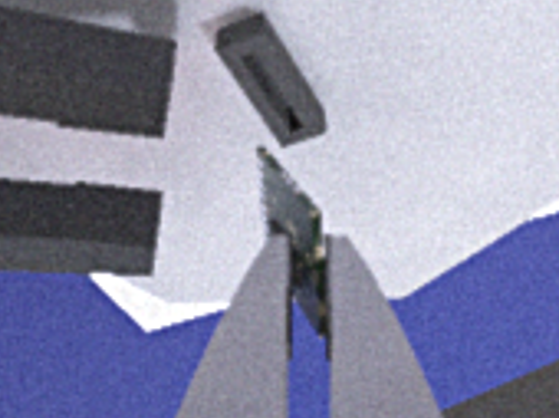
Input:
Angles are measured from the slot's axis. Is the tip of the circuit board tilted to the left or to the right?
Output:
The tip is tilted to the left.
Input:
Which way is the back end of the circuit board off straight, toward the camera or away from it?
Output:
Toward the camera, by 26.9°.
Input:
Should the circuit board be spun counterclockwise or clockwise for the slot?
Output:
Counterclockwise
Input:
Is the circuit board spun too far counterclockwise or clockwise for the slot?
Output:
Clockwise
